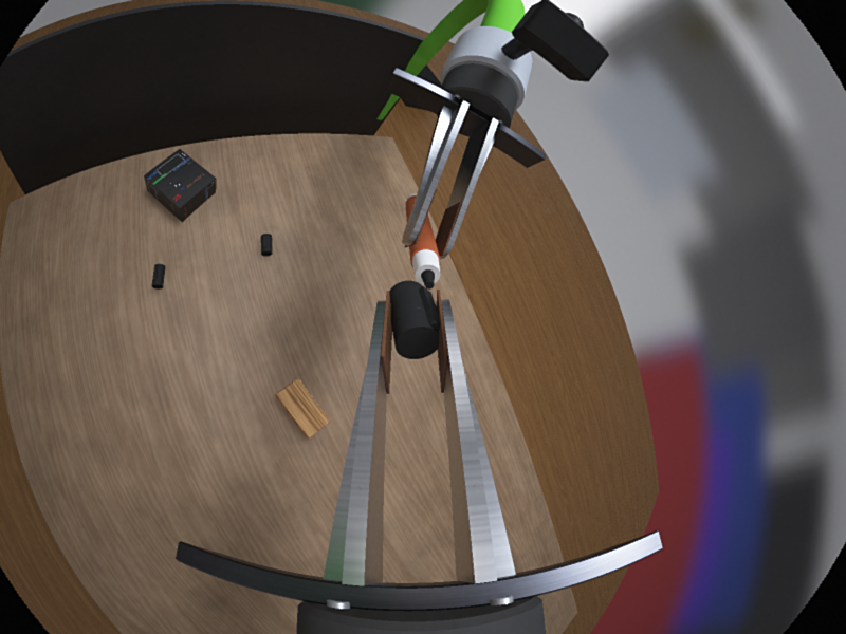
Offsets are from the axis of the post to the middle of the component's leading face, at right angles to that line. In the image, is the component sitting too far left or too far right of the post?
Left
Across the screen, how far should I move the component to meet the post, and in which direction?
11.3 mm to the right
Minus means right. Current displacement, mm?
11.3 mm
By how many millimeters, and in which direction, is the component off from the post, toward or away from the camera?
4.7 mm toward the camera
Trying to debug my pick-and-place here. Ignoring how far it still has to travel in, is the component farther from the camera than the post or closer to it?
Closer
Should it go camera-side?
No.
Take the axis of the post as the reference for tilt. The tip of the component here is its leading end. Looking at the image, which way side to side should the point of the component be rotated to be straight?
Right
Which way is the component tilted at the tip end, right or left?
Left
